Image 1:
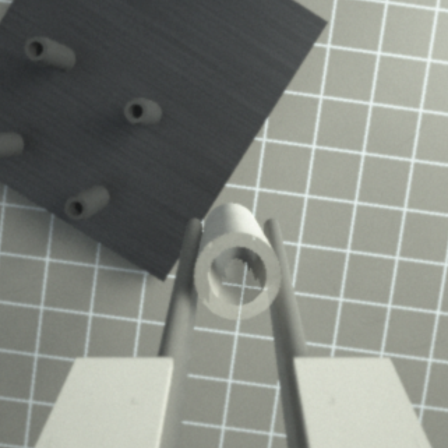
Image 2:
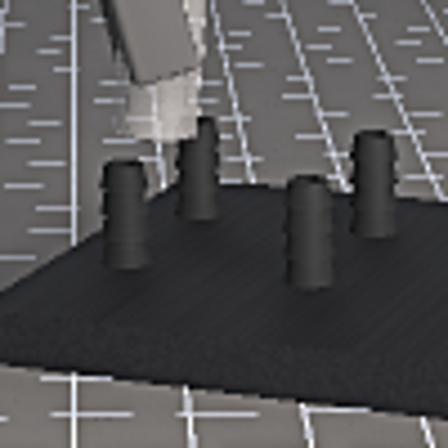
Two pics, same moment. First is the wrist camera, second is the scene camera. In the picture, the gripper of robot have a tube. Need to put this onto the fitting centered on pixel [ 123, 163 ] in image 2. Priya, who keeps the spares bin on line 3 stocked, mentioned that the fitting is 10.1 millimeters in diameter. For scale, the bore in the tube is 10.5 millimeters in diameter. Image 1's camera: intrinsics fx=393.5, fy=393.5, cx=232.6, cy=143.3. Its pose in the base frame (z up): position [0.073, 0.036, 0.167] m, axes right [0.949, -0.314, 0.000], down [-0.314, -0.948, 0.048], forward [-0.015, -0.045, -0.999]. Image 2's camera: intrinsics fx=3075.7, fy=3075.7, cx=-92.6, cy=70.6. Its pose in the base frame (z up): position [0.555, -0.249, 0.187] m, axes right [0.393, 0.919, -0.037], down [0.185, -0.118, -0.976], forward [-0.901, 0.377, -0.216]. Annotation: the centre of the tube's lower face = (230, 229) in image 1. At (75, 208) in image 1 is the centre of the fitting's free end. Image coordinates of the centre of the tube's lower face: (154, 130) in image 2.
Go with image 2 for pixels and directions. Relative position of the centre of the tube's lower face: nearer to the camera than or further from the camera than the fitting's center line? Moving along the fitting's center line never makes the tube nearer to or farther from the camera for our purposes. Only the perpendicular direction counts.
nearer

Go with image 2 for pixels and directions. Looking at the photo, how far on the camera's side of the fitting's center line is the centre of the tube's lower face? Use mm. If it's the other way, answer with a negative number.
53.2
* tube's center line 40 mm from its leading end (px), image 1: (236, 267)
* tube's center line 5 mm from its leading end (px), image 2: (156, 104)
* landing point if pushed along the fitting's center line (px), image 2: (156, 233)
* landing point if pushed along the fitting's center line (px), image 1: (230, 214)

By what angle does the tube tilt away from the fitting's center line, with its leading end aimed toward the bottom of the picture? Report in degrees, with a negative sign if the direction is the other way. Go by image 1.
5

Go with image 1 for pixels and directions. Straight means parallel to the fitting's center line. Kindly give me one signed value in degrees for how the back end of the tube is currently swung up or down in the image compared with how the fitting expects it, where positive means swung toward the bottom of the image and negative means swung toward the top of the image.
-5°
